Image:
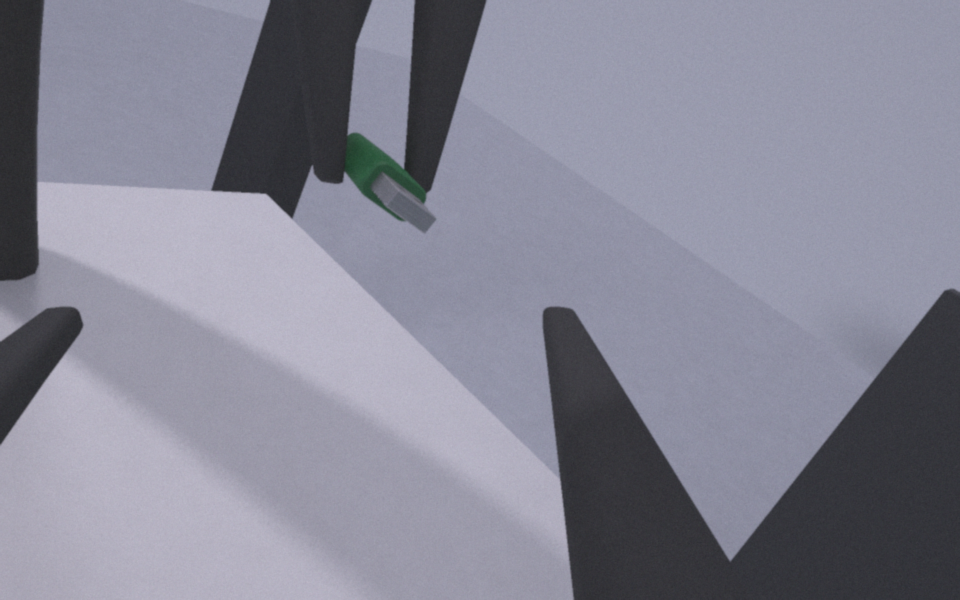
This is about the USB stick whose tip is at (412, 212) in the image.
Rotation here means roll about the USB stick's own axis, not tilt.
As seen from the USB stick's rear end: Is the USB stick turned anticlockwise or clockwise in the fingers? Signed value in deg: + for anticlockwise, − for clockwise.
26

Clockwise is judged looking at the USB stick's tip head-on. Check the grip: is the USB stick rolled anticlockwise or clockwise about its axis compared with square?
Clockwise
